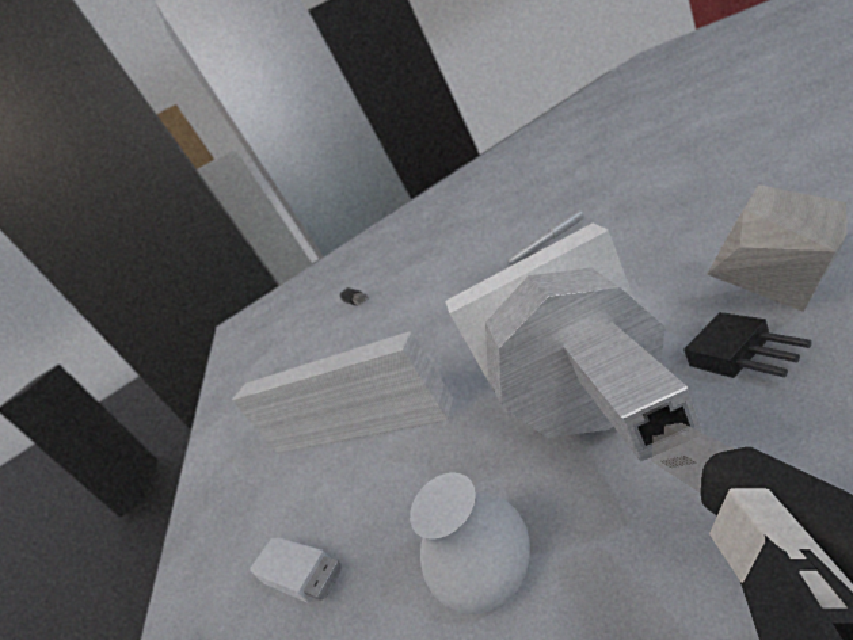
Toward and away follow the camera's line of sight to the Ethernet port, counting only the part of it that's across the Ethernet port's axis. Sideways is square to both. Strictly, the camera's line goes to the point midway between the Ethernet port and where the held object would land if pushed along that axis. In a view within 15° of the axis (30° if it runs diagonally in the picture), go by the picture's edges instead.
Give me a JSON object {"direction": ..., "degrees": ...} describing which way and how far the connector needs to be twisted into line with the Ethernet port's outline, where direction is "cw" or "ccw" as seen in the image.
{"direction": "ccw", "degrees": 29}
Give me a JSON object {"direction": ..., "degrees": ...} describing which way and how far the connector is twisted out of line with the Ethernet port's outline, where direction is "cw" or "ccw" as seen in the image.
{"direction": "cw", "degrees": 29}
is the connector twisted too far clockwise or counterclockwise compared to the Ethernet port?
clockwise
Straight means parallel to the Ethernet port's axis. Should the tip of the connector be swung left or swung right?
It should be swung right.
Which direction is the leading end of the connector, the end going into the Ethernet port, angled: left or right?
left
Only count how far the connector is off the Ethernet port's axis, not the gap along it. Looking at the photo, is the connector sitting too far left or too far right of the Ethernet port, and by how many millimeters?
Too far left, 2 mm
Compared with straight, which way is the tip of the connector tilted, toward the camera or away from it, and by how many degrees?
Away from the camera, 2°
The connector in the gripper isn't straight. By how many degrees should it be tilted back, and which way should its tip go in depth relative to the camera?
2°, tip toward the camera
